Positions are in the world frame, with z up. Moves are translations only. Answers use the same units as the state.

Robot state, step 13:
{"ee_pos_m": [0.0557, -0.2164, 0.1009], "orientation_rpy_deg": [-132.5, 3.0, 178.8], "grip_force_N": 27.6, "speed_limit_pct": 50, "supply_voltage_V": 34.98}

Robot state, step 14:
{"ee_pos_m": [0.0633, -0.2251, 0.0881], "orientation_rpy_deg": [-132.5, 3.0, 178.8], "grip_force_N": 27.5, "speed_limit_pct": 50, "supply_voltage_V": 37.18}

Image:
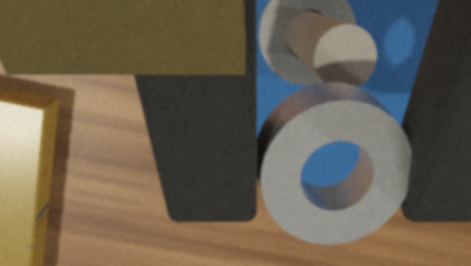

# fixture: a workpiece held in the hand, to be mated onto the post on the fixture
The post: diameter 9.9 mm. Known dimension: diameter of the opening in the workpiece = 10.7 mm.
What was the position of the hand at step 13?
[0.0557, -0.2164, 0.1009]
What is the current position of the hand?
[0.0633, -0.2251, 0.0881]
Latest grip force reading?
27.5 N
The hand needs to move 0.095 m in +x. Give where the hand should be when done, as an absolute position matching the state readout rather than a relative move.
[0.1583, -0.2251, 0.0881]
